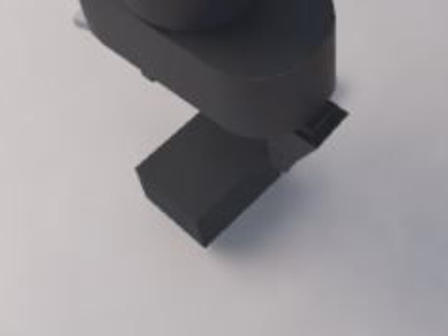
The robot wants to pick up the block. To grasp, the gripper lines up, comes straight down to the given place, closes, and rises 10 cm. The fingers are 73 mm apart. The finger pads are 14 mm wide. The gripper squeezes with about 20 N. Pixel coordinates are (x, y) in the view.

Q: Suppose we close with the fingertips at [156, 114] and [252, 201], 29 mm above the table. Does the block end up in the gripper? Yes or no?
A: Yes
